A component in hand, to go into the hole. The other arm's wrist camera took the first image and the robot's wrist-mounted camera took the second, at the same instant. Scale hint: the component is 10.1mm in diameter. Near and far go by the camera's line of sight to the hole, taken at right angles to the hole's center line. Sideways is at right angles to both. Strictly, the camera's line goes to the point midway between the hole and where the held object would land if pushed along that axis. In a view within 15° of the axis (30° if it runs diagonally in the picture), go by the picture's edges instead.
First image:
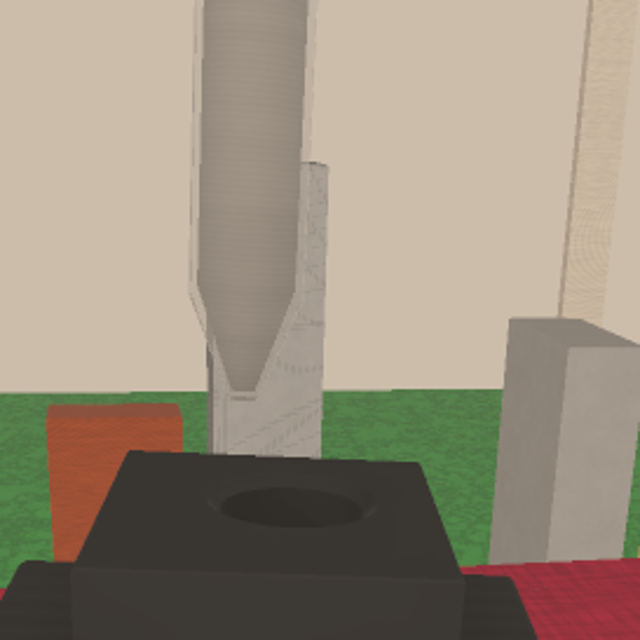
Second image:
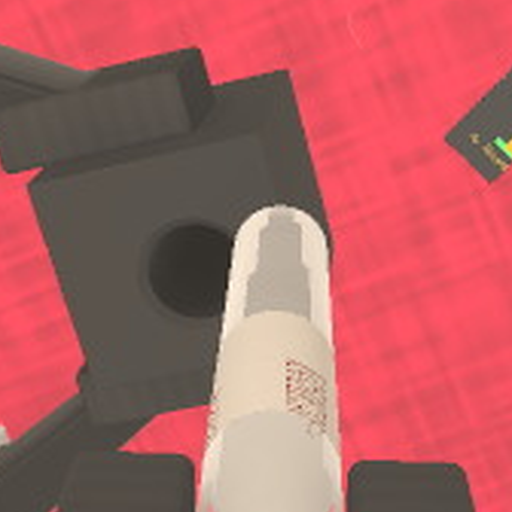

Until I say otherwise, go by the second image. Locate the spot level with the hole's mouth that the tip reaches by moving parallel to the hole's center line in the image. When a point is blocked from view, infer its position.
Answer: (285, 215)

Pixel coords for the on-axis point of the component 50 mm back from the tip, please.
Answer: (275, 391)

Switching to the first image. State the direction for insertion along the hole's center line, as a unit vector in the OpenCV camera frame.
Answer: [-0.07, 0.94, 0.34]

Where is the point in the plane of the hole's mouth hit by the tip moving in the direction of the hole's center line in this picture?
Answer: (241, 453)

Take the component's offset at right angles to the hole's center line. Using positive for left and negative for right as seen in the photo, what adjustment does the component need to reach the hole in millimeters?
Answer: -4.6 mm

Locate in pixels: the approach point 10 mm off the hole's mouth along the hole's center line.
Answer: (297, 378)

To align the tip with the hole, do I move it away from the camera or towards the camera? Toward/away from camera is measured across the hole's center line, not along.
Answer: towards

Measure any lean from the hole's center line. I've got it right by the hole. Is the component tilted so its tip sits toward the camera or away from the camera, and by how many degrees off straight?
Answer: Tip toward the camera, 4°

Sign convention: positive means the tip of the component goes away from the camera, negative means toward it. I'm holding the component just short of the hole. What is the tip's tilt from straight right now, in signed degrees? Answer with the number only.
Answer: -4

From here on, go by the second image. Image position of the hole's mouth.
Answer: (196, 274)

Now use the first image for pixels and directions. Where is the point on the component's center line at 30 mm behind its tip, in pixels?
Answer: (254, 42)

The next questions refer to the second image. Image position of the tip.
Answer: (281, 228)

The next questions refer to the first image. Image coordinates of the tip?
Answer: (242, 398)

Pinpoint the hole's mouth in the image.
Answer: (292, 498)

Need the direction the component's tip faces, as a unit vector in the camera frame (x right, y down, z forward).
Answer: [-0.07, 0.96, 0.27]

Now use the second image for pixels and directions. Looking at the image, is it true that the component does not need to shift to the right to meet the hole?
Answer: Yes
